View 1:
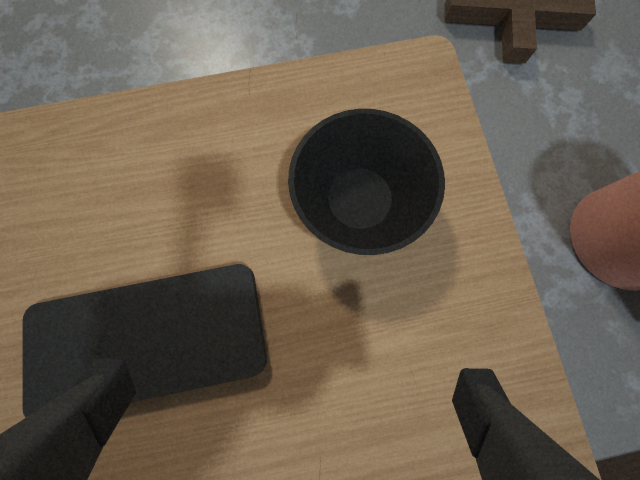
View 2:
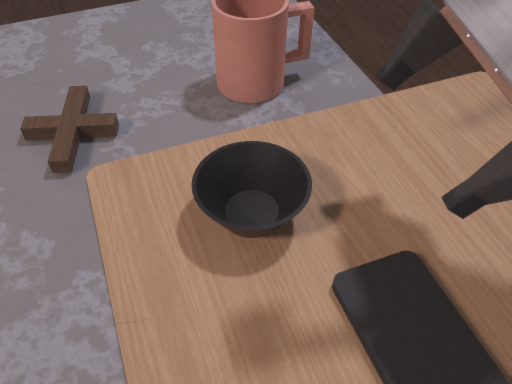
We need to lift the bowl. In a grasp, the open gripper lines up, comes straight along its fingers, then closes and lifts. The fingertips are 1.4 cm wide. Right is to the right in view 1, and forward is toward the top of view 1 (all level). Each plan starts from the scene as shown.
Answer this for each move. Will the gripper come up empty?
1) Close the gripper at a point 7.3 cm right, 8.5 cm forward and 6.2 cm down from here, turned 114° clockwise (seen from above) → Yes
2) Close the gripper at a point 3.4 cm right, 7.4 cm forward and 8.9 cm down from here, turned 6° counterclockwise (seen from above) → Yes
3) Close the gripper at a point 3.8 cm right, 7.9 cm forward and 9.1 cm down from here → Yes
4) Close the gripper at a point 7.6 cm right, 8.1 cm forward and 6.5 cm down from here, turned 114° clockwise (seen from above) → Yes
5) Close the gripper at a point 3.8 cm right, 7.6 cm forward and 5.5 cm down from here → Yes
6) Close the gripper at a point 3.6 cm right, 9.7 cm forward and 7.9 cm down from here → No
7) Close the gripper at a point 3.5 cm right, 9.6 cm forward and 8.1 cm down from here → No
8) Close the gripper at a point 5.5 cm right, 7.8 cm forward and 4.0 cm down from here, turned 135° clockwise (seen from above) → Yes
